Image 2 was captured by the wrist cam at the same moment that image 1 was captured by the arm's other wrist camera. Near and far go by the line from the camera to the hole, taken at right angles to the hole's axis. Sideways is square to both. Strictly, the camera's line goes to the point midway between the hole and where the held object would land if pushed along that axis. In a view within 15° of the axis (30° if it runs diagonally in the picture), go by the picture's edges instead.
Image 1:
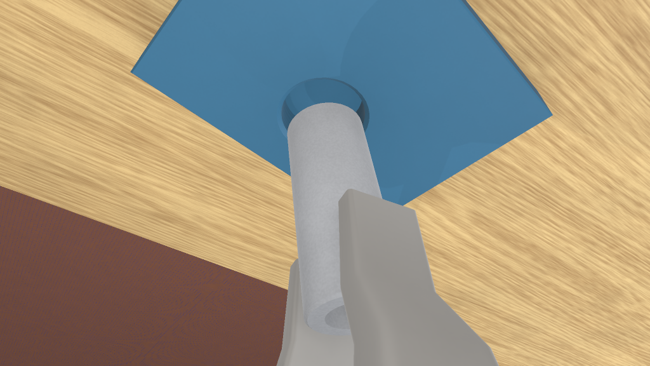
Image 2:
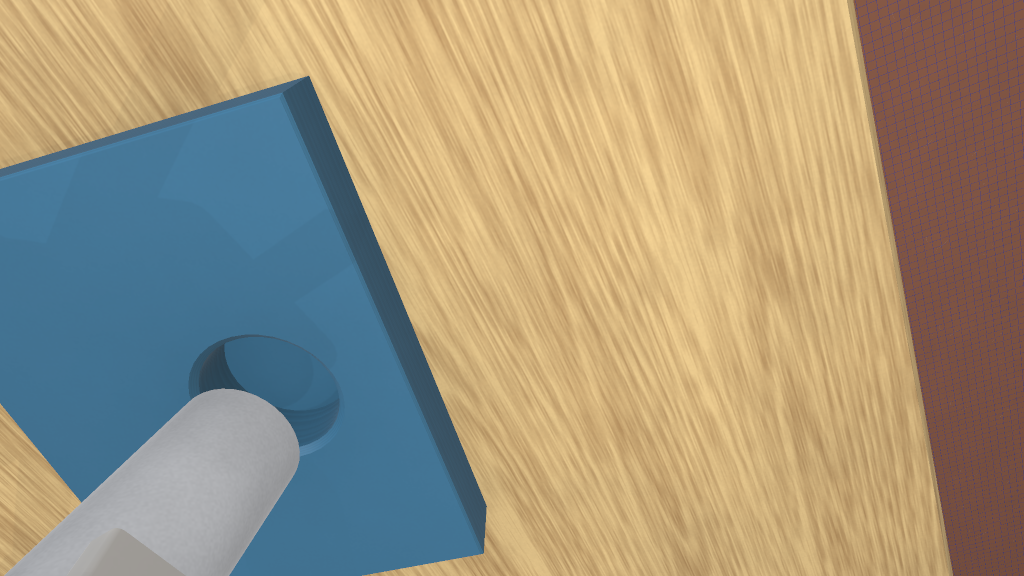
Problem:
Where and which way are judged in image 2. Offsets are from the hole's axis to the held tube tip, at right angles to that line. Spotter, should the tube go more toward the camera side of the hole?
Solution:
Yes
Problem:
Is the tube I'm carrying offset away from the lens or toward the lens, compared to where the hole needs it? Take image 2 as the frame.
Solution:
It's offset away from the lens.
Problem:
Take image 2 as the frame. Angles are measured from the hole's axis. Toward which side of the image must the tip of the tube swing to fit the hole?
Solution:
Left
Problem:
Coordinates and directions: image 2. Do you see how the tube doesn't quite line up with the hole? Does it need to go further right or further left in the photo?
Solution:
It needs to go further right.
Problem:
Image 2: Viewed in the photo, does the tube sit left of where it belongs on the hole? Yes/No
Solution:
Yes
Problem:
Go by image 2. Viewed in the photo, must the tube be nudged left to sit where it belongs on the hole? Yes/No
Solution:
No
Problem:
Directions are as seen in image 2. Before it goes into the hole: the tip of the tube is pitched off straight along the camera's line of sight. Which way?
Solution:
Away from the lens
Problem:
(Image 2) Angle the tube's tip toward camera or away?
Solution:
toward
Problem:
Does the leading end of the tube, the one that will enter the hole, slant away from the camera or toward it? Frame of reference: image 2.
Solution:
away
